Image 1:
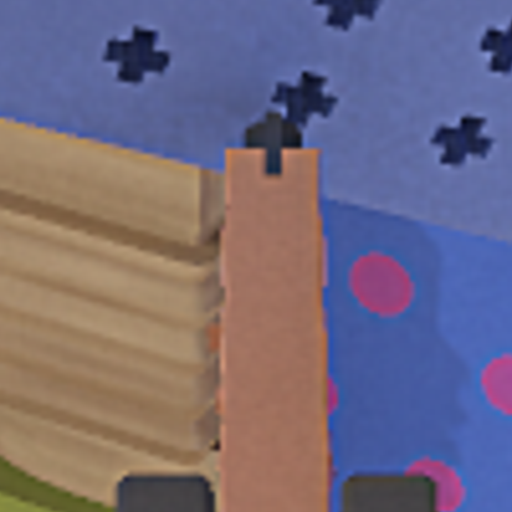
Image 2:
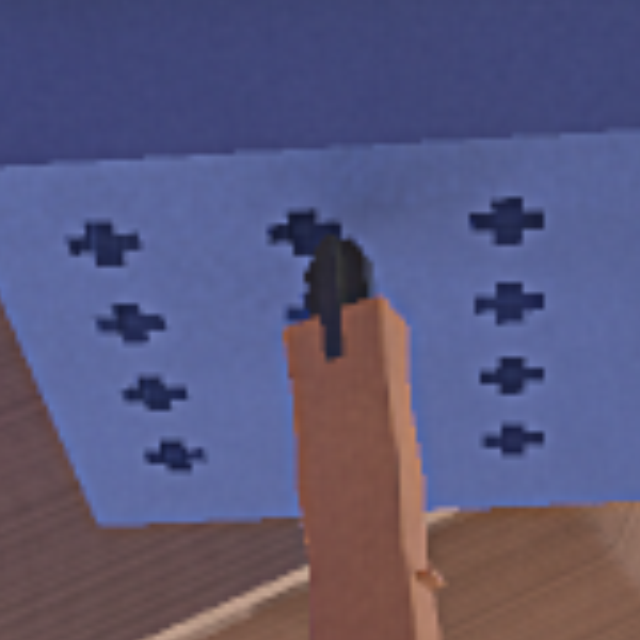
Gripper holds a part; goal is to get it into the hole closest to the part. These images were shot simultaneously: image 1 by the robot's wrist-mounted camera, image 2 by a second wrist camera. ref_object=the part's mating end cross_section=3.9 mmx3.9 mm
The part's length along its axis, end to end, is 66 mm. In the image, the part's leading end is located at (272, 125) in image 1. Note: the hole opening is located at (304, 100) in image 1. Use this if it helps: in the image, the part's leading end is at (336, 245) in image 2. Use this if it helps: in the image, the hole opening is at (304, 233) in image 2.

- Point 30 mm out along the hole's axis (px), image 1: (343, 402)
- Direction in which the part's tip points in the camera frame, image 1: [-0.01, -0.76, 0.65]
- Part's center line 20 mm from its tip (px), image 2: (366, 552)
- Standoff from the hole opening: 2 mm
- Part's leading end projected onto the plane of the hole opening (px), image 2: (336, 217)
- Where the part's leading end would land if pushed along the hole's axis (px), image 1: (270, 108)
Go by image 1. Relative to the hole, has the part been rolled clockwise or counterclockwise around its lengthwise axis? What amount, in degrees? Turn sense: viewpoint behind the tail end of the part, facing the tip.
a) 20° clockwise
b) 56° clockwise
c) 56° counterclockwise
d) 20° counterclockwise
d
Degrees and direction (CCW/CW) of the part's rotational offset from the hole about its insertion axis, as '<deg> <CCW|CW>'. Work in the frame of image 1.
20 CCW
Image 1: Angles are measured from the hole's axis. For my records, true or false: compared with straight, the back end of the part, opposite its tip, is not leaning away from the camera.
True
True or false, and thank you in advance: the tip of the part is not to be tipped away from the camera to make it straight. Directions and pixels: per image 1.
True
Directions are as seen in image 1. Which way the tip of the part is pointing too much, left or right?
It points too much to the right.
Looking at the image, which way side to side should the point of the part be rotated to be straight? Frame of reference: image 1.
Left
